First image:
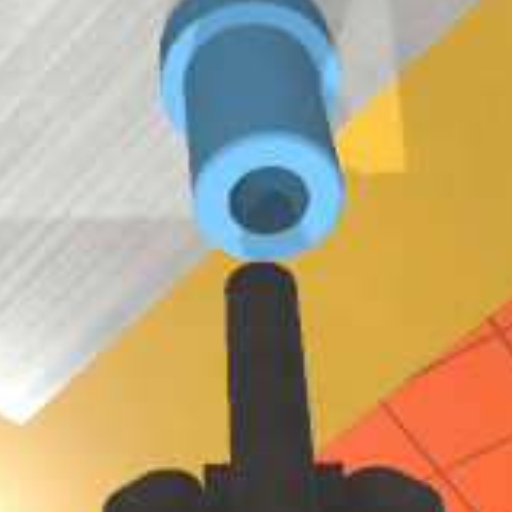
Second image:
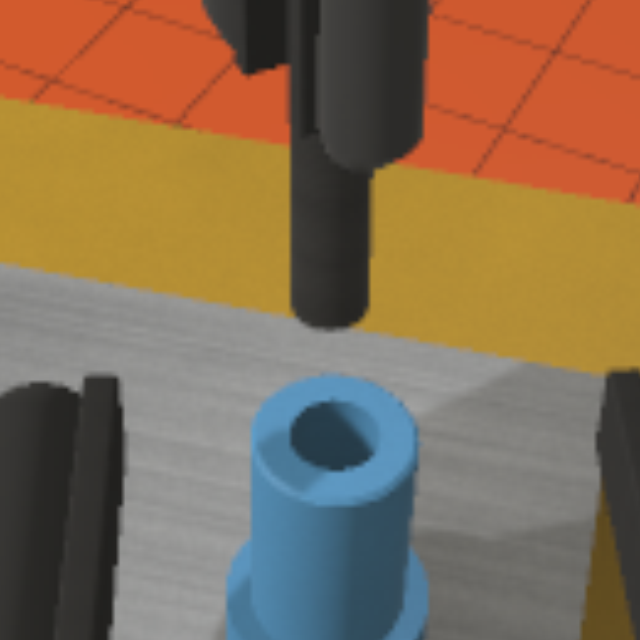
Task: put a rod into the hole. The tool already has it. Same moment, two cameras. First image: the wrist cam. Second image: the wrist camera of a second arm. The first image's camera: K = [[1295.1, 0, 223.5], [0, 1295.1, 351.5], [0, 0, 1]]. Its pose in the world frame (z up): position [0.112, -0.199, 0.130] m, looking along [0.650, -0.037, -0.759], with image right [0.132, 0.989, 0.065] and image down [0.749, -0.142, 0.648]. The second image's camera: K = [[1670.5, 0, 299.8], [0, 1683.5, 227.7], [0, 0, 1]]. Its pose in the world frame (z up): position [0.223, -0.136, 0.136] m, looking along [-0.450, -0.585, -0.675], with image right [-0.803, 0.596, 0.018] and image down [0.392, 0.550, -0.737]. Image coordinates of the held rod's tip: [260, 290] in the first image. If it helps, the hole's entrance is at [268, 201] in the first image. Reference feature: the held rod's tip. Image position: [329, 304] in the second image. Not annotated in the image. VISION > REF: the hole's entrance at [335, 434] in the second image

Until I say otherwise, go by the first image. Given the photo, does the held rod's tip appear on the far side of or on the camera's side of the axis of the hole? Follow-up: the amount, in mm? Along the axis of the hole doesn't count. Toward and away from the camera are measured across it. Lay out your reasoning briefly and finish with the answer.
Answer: The first image: tip at [260, 290], hole at [268, 201]
The second image: tip at [329, 304], hole at [335, 434]
Let g be the gap along the axis, d the offset away from the first image's camera, and s the offset to the right in the first image
s ≈ -1.7 mm
In the first image it looks 6.3 mm out along the axis: 0.56 g + 0.83 d + 0.01 s = 6.3
In the second image it looks 8.8 mm out along the axis: 0.65 g - 0.49 d - 0.58 s = 8.8
Solving: g = 11.8 mm, d = -0.3 mm
=> 0.3 mm to the camera's side
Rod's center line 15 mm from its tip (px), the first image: [270, 430]
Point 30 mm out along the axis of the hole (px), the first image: [312, 465]
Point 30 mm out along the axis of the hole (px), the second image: [351, 109]
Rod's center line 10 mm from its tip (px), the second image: [331, 189]
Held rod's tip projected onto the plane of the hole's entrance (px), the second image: [325, 418]
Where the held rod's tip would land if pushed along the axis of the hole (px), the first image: [248, 200]
